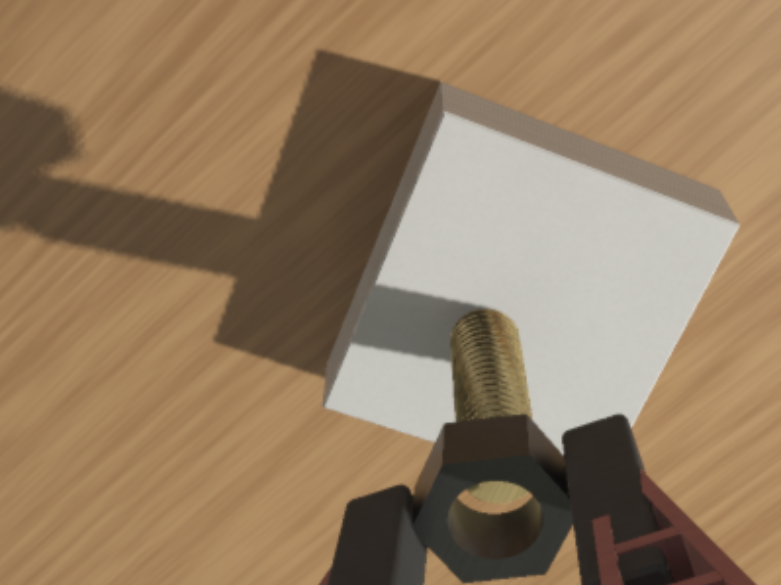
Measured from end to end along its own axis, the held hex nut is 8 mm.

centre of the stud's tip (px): (500, 471)
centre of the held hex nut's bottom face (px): (494, 476)
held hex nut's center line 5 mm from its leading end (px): (495, 502)
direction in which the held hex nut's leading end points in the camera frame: [-0.02, -0.48, 0.88]
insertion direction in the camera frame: [-0.06, -0.47, 0.88]
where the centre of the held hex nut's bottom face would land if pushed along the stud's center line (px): (491, 451)
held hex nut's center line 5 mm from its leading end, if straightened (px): (497, 501)
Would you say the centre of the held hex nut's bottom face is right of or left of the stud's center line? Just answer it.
left
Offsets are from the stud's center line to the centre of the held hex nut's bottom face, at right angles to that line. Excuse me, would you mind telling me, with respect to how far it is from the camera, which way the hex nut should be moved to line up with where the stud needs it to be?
Farther from the camera
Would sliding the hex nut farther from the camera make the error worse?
No
